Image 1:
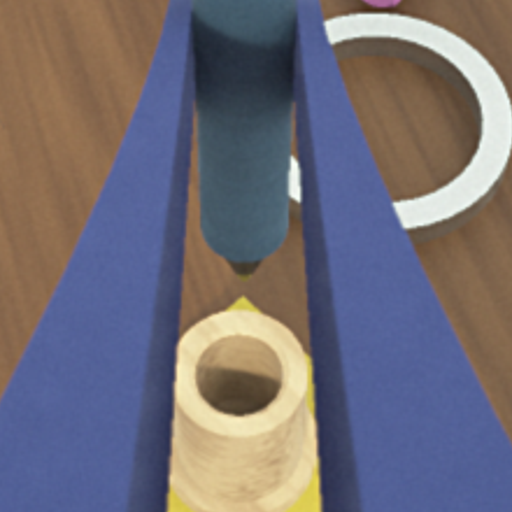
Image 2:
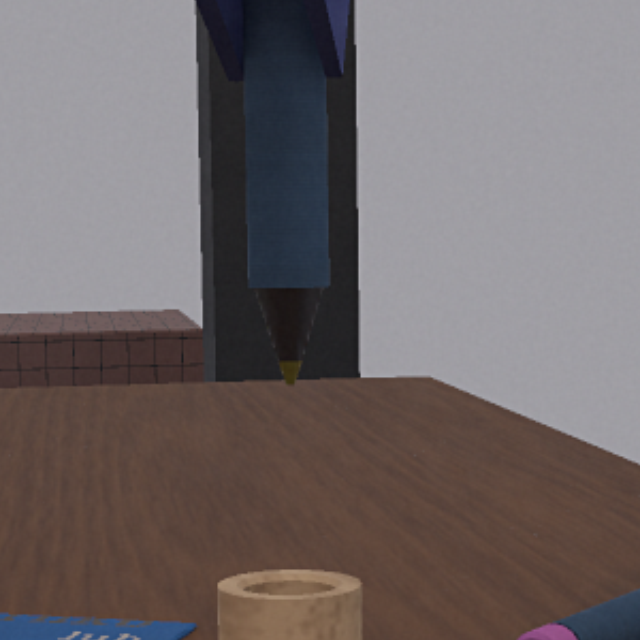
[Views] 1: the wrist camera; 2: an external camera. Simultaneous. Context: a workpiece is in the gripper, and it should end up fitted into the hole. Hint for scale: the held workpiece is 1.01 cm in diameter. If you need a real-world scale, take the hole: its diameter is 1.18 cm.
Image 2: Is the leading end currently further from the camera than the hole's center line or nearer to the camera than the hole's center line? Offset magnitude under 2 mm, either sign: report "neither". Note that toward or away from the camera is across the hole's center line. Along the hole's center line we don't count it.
neither
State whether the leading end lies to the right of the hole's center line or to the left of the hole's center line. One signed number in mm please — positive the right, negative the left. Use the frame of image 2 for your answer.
+0.6
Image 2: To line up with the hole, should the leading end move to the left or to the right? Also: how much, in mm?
Left, 0.6 mm
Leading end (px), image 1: [244, 278]
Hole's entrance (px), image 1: [239, 371]
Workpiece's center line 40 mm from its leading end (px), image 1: [244, 78]
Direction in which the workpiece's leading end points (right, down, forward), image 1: [0.00, 0.65, 0.76]
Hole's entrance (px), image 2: [289, 584]
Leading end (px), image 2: [290, 385]
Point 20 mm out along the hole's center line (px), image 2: [286, 426]
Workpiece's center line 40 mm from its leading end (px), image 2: [284, 59]
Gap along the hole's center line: 25.3 mm
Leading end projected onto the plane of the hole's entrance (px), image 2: [293, 584]
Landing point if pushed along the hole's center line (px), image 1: [244, 375]
